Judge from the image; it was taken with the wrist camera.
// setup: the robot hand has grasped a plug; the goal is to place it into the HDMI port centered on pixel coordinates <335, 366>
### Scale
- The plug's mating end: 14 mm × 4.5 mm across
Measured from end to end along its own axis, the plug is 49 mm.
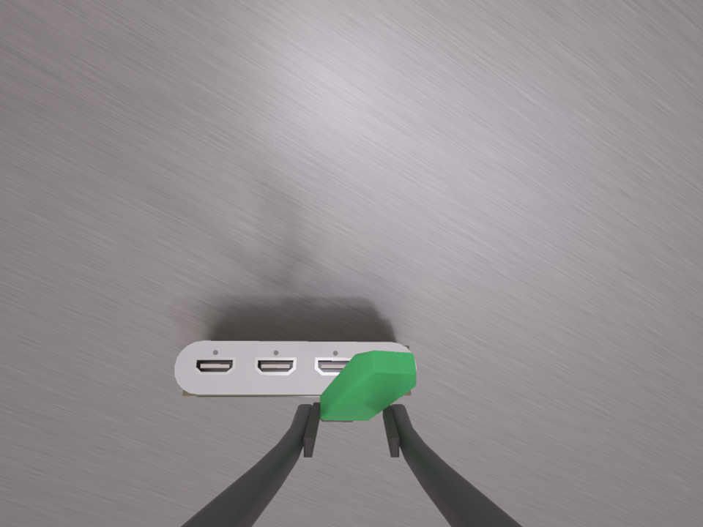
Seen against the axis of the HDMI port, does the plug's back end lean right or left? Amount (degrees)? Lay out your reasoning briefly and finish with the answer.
Leading end at [336, 415]
30 mm back along its center line: [367, 386]
If it were straight, that would be at [341, 419]
The difference has a component of 27.0 px right
At about 3.8 px/mm, that's 27.0 / 3.8 = 7.1 mm
Its back end leans asin(7.1 / 30) = 14° that way, so its leading end points left
So: Right, 14°
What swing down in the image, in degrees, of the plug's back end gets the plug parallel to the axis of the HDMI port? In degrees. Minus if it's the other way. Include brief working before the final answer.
Leading end at [336, 415]
30 mm back along its center line: [367, 386]
If it were straight, that would be at [341, 419]
The difference has a component of 32.8 px up in the image
At about 4.0 px/mm, that's 32.8 / 4.0 = 8.2 mm
Its back end leans asin(8.2 / 30) = 16° that way, so its leading end points down in the image
So: 16
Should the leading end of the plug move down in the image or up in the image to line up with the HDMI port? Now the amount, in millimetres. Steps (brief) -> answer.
Leading end at [336, 415], HDMI port at [335, 366]
Gap along the axis ≈ 31.9 mm
Pushed straight in, it lands at [333, 411]
Its miss has a component of 45.4 px down in the image
Scale that way ≈ 2.61 px/mm
Offset = 45.4 / 2.61 = 17.4 mm
So: Up, 17.4 mm
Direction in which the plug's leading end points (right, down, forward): [-0.30, 0.53, 0.79]
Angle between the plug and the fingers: 38°
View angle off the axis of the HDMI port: 4°
